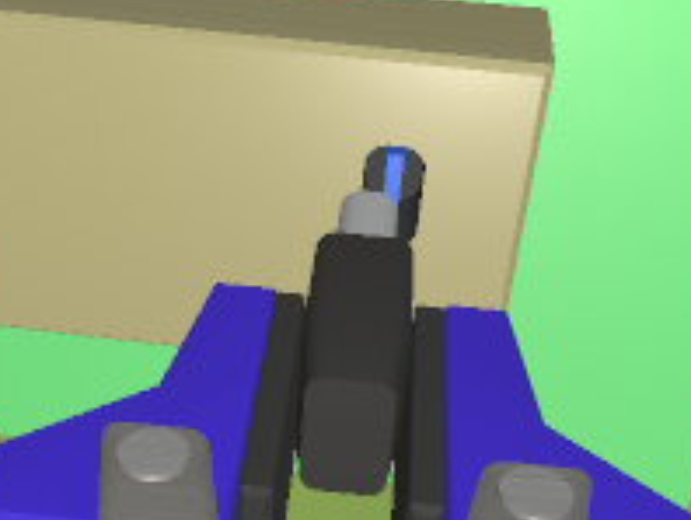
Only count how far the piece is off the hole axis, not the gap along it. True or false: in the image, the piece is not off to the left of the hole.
False
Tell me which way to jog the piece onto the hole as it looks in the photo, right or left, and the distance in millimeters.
Right, 2 millimeters
